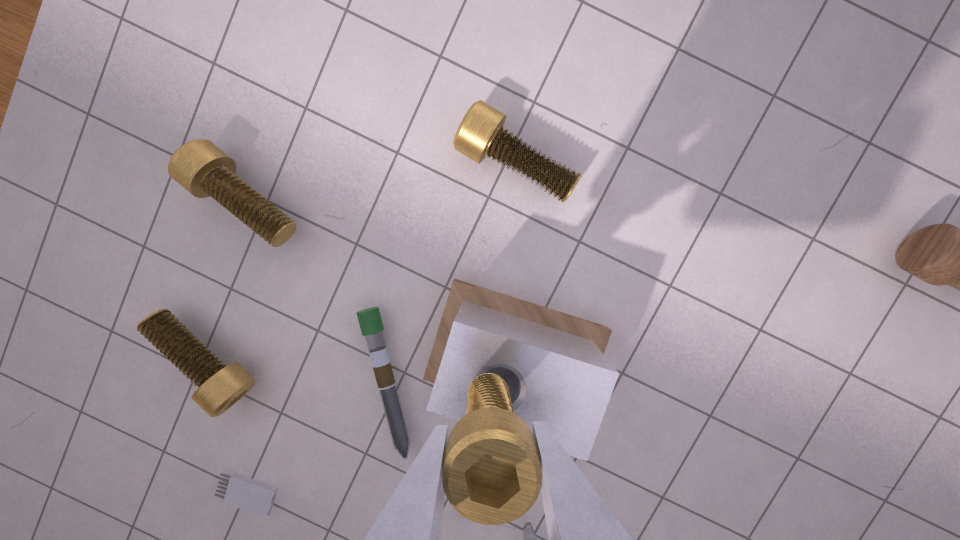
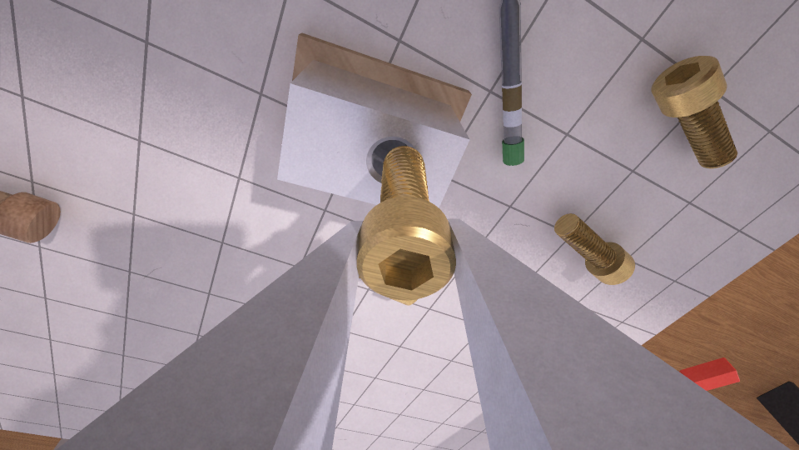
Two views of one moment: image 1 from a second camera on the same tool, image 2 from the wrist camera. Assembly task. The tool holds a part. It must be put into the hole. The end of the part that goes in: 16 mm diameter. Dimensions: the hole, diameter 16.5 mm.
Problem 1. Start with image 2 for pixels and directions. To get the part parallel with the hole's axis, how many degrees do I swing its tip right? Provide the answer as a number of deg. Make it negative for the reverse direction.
-2

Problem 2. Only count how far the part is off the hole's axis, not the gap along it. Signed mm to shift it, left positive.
4.3 mm

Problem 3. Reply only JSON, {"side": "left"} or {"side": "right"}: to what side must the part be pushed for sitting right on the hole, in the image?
{"side": "left"}

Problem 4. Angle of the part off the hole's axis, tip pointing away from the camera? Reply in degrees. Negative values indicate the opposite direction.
-1

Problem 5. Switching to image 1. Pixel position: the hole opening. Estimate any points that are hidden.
(499, 389)

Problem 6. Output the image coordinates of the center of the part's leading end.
(488, 391)

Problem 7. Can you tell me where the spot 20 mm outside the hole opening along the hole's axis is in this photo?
(500, 412)

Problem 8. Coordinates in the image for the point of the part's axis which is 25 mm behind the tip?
(489, 420)

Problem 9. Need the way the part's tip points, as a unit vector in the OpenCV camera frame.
[0.01, -0.08, 1.00]

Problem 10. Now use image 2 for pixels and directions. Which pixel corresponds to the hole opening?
(392, 162)

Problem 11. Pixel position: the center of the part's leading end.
(403, 164)

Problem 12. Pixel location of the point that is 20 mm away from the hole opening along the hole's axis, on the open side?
(393, 186)

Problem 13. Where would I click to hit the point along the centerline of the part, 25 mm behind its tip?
(404, 199)

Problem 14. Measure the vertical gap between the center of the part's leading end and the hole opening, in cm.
0.24

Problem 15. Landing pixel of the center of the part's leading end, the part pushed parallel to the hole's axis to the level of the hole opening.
(403, 161)

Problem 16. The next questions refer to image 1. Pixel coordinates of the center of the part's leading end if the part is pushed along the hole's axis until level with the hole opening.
(488, 389)
